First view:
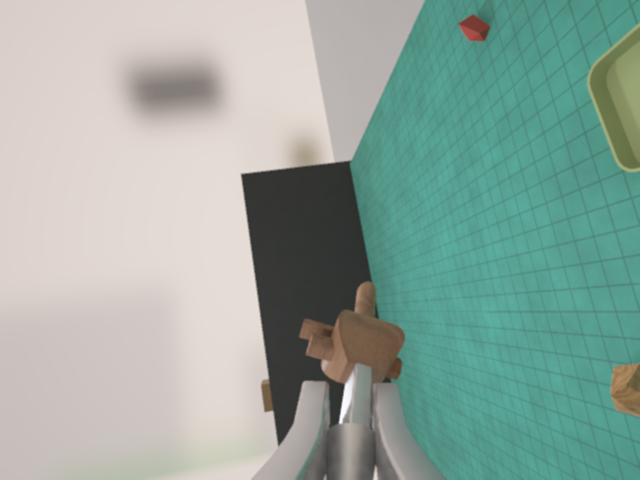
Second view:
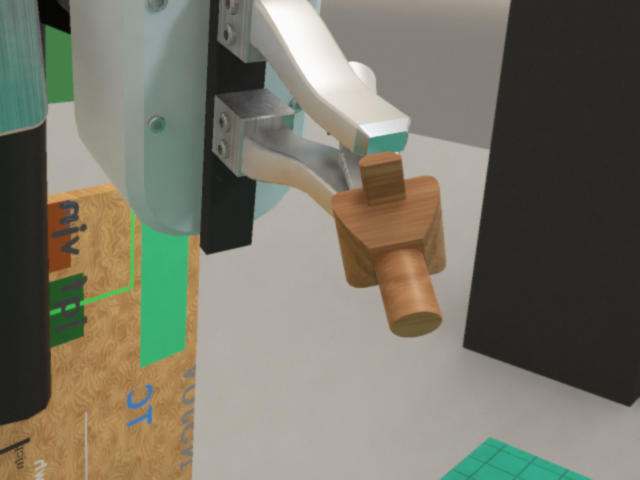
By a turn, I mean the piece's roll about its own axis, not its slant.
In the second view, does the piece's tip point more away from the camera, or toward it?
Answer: Toward
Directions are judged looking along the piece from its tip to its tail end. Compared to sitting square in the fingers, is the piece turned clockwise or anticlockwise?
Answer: Anticlockwise
